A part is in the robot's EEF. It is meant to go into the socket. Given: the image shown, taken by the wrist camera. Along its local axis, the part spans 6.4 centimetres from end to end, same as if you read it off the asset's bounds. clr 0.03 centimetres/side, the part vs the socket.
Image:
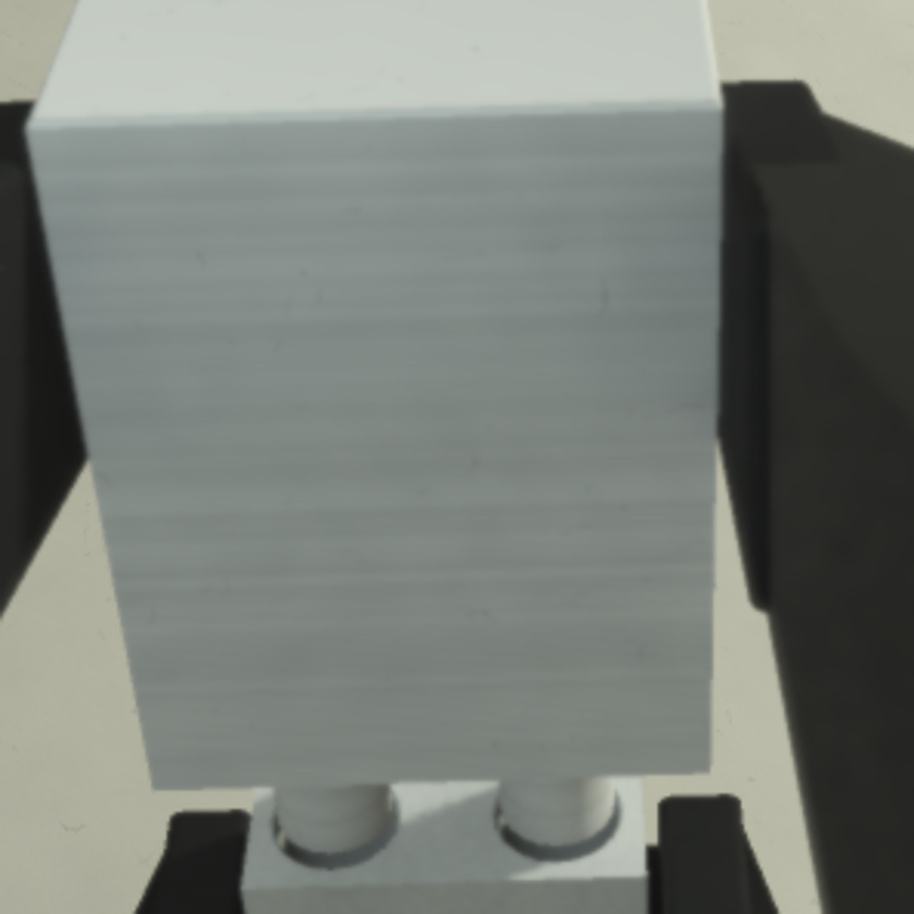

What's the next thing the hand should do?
It's lined up and straight, so slide it straight in.
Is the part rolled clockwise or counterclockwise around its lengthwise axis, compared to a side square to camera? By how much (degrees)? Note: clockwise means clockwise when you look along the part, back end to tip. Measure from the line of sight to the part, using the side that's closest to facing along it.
5° clockwise
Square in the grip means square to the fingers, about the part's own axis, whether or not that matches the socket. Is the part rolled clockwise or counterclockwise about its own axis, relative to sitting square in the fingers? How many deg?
0°
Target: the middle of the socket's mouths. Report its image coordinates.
[446, 815]
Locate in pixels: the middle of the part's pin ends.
[446, 810]
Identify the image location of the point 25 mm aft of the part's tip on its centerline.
[425, 554]
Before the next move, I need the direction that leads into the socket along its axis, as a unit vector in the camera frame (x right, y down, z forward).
[0.02, 0.83, 0.56]
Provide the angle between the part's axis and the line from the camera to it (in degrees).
42
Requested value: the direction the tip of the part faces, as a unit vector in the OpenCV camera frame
[0.02, 0.83, 0.56]
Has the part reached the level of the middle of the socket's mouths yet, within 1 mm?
yes
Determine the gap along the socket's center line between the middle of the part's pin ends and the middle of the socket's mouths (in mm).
1
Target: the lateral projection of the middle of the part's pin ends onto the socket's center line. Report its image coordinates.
[446, 810]
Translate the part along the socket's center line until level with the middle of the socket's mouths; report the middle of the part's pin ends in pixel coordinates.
[446, 815]
